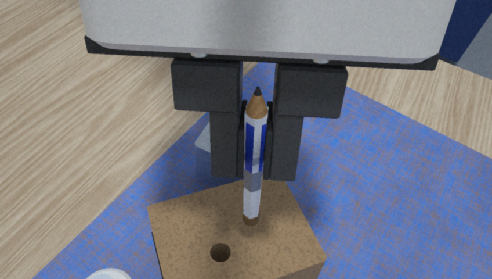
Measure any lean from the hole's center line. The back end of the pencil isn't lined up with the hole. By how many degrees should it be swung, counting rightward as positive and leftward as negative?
+2°

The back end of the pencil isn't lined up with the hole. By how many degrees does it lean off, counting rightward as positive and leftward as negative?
-2°

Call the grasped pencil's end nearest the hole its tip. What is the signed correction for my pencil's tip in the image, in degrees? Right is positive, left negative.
-2°

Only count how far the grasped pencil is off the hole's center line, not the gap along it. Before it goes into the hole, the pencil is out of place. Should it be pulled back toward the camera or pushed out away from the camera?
Pulled back

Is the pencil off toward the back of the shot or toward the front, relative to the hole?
Toward the back

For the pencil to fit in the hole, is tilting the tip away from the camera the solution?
No

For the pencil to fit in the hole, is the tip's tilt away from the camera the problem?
Yes

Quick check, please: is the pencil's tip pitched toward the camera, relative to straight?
No

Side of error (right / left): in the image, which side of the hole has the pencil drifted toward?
Right
